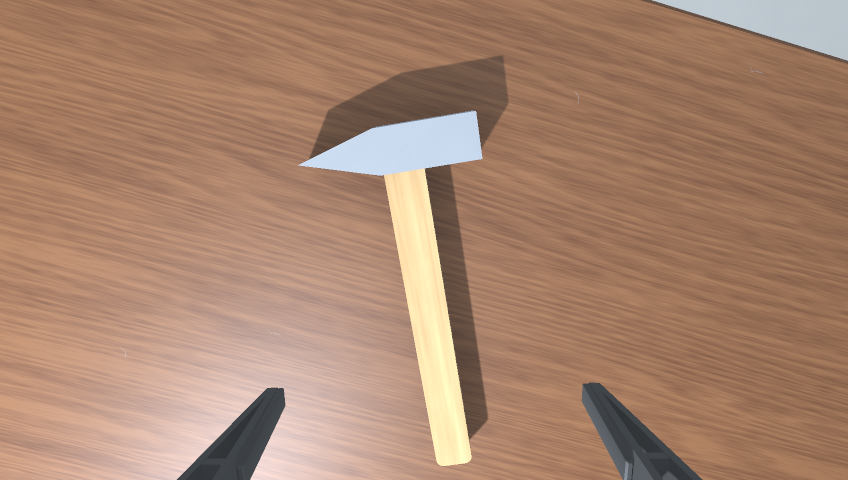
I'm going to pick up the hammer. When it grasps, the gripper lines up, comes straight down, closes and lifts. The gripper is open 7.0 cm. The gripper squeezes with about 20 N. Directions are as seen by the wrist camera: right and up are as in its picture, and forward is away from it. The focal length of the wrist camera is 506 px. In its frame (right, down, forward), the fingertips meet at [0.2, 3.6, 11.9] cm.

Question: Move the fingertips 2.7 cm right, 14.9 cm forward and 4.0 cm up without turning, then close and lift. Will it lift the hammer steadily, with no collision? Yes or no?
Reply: No

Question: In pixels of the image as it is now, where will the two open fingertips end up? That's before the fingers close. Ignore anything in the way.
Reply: [413, 233] and [545, 231]

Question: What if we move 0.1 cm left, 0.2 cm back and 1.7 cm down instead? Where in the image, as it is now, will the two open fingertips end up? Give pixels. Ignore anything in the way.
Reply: [277, 471] and [579, 467]

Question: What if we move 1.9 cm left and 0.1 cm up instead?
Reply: [204, 393] and [500, 388]

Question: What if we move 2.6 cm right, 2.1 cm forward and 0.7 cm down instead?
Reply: [398, 398] and [651, 394]

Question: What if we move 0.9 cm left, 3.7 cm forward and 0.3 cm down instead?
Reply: [288, 368] and [514, 365]
